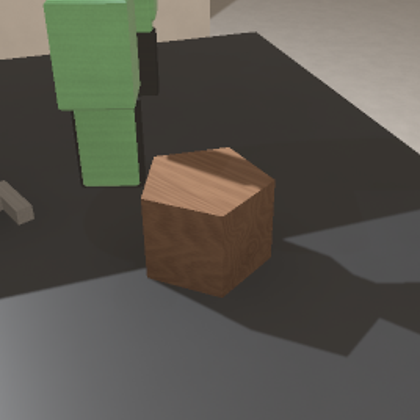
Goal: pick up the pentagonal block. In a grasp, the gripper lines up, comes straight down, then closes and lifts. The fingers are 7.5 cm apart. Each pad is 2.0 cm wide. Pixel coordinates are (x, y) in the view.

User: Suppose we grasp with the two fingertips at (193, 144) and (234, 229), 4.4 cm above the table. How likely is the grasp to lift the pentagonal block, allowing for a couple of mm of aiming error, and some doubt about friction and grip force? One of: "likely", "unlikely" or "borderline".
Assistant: borderline
